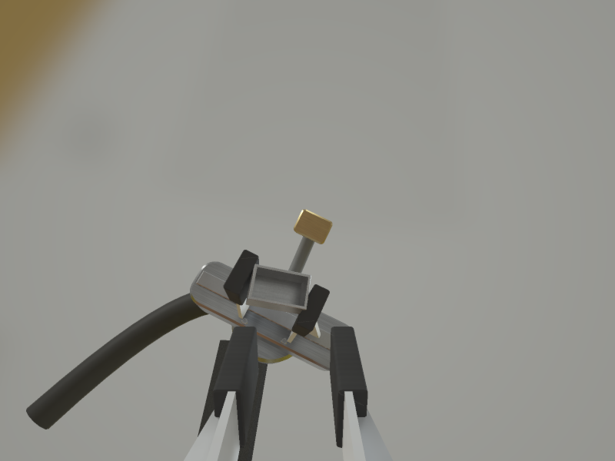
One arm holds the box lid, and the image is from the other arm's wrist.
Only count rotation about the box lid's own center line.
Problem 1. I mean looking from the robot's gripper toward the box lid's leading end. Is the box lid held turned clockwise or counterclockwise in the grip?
clockwise

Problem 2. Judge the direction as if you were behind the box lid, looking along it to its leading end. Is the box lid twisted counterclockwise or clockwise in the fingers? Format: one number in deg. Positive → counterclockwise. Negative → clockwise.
-17.1

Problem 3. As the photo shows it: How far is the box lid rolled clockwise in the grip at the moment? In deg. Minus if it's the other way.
-17.1

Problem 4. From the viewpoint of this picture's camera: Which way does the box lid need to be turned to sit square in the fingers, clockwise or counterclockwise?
clockwise
